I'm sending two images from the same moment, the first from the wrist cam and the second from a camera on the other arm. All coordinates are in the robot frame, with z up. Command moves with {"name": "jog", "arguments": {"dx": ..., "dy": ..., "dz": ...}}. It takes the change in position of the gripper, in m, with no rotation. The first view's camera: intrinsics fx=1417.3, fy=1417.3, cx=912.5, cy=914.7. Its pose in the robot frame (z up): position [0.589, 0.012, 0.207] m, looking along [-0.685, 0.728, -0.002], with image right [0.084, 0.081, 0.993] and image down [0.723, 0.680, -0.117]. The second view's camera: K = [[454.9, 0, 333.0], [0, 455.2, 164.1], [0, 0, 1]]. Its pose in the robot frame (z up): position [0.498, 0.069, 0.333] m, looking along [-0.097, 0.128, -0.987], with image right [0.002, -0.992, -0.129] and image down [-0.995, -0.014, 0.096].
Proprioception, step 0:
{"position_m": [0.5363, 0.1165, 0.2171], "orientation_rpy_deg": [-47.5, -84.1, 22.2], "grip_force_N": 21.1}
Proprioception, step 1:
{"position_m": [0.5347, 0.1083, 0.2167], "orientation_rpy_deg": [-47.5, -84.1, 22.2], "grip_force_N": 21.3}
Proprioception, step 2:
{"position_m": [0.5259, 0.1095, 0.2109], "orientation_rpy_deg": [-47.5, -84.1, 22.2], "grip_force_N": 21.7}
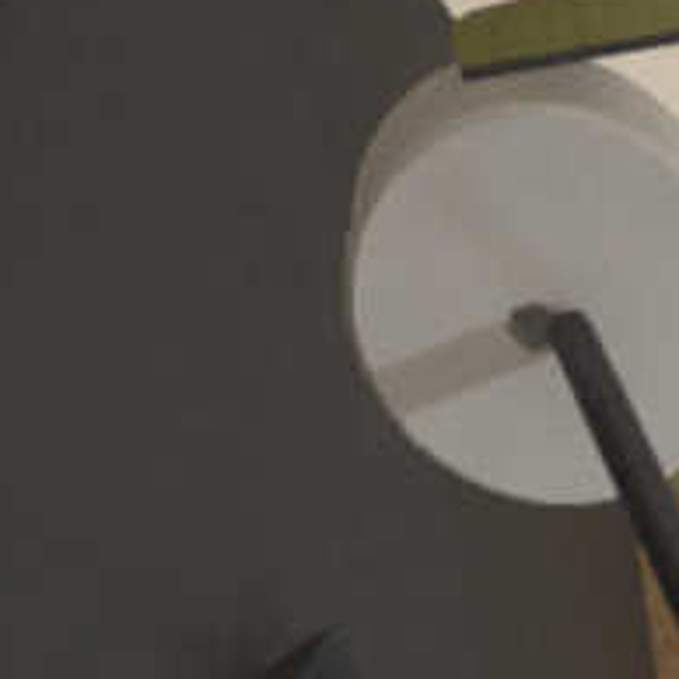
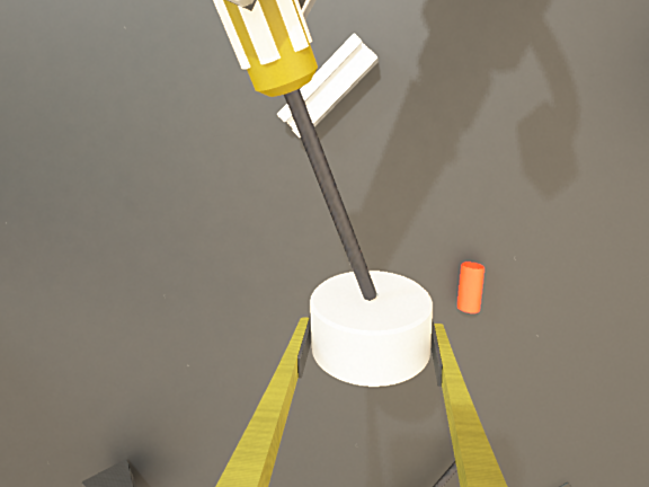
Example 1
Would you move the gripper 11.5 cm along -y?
{"name": "jog", "arguments": {"dx": 0.0000, "dy": -0.1150, "dz": 0.0000}}

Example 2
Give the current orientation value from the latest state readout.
[-47.5, -84.1, 22.2]

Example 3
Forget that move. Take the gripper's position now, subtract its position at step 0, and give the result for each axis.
[-0.0104, -0.0070, -0.0062]

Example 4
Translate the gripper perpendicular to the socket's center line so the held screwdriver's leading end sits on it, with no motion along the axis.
{"name": "jog", "arguments": {"dx": 0.0005, "dy": 0.0000, "dz": -0.0038}}
